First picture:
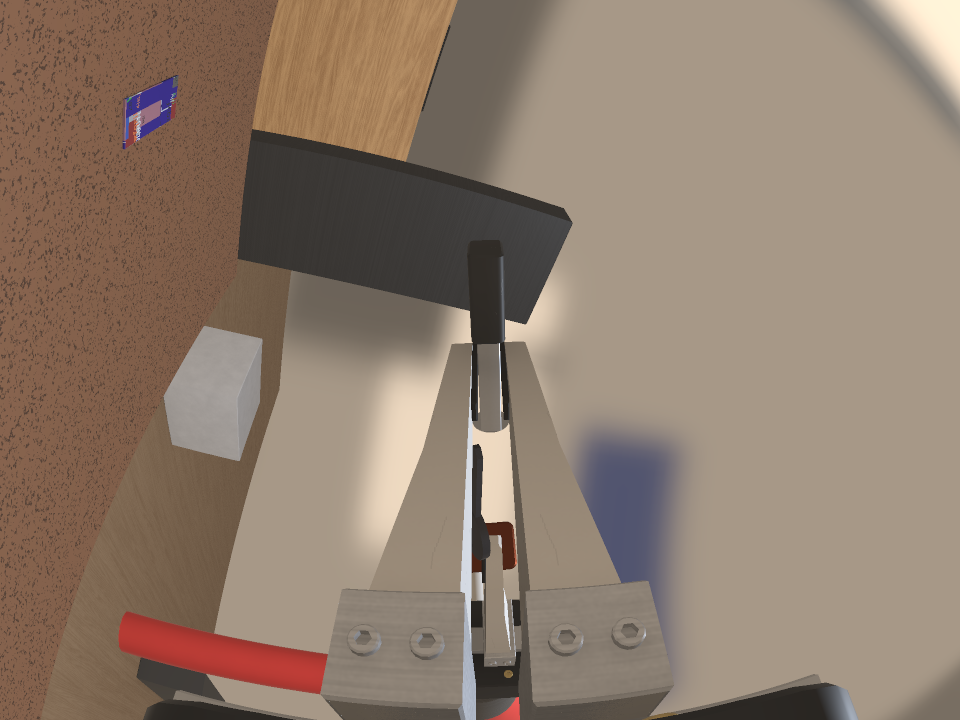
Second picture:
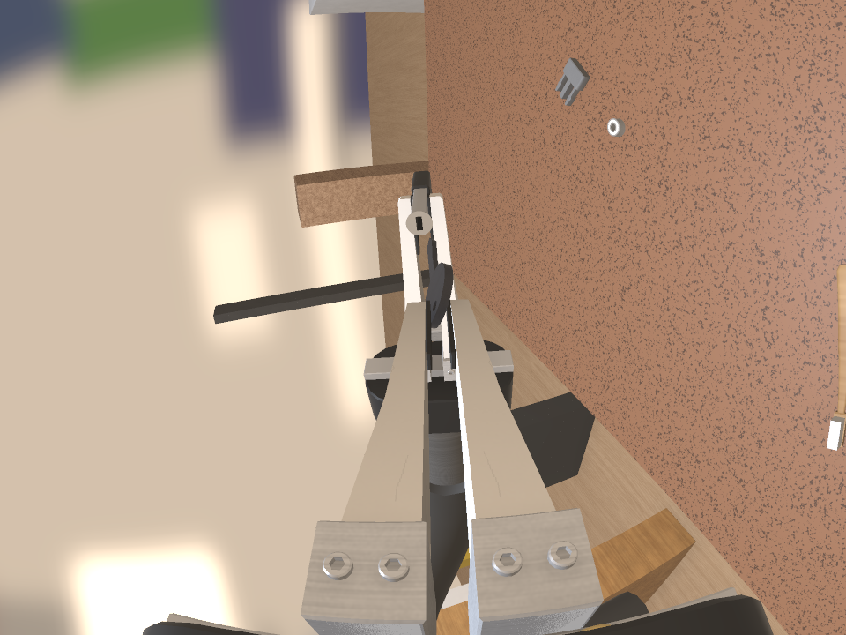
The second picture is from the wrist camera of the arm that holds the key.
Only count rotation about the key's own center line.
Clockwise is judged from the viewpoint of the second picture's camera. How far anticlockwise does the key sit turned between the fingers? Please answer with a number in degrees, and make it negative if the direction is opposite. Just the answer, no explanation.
-22
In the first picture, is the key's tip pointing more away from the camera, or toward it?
toward
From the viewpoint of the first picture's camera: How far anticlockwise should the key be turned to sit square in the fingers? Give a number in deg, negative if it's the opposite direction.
-22
